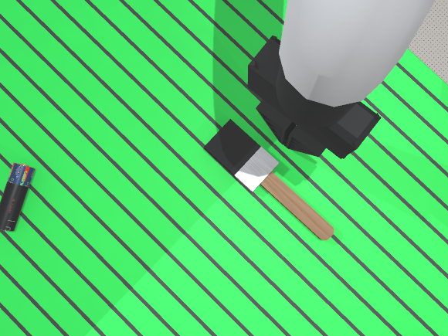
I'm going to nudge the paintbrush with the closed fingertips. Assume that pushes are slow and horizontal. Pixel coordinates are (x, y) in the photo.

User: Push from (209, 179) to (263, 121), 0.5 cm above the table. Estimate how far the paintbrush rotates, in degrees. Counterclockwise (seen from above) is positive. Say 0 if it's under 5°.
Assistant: -43
